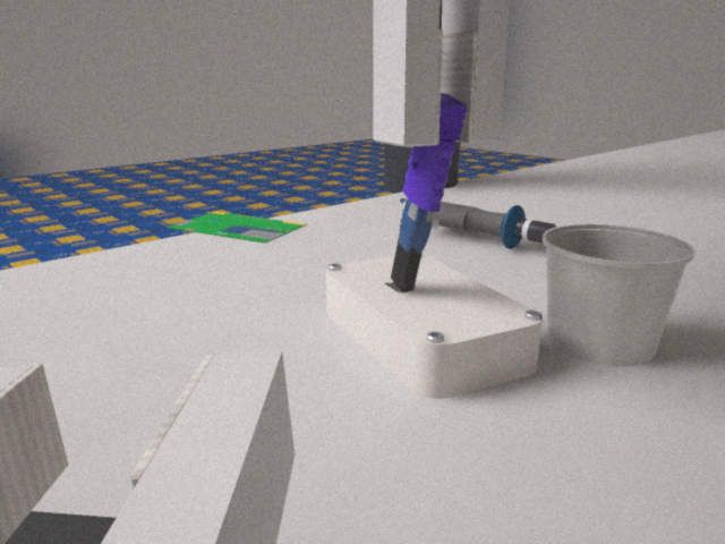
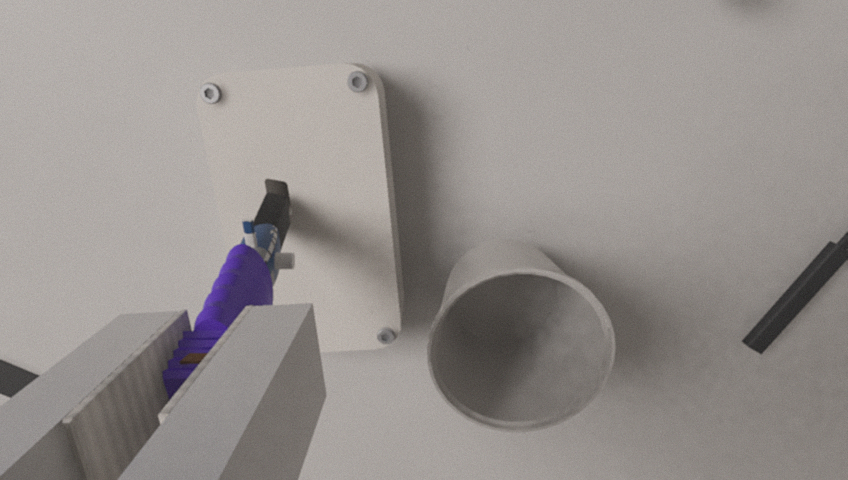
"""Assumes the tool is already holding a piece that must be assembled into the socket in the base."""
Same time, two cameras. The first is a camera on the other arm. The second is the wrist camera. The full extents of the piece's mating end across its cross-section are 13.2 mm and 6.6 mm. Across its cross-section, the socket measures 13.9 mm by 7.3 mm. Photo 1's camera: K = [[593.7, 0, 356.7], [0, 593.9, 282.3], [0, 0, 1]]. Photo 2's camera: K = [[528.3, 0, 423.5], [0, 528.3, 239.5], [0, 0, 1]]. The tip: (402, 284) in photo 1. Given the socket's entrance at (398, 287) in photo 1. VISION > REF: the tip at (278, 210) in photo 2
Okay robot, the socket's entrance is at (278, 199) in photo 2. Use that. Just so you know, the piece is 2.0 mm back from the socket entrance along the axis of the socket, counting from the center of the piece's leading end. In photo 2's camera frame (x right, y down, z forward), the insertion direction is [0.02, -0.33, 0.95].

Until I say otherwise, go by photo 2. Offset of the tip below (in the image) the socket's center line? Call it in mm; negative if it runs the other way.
3.0
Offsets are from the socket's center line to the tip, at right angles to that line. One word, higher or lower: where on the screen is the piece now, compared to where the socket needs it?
lower
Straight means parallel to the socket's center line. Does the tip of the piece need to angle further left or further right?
Further right
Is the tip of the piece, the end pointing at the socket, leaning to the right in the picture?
No
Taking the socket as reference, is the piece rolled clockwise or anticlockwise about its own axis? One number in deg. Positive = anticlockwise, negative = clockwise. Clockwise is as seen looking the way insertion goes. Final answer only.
-6
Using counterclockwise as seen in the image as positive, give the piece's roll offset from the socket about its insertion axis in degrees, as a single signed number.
-6
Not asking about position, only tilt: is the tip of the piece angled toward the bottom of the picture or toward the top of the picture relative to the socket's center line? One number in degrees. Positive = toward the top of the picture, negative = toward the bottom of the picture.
13
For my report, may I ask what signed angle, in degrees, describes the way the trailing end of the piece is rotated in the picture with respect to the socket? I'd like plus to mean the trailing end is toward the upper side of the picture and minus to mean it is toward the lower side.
-13°
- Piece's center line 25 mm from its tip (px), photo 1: (413, 232)
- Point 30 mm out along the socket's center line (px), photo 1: (400, 219)
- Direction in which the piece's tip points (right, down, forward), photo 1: [-0.15, 0.85, 0.50]
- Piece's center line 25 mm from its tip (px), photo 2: (262, 253)
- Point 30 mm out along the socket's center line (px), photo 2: (247, 227)
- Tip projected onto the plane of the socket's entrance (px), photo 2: (280, 208)
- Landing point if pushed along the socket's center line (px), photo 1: (402, 289)
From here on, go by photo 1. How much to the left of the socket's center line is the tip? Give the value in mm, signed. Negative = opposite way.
-1.6
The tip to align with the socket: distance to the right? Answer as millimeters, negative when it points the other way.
-1.6
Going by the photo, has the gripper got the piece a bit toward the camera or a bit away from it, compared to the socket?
A bit toward the camera, 2.6 mm.
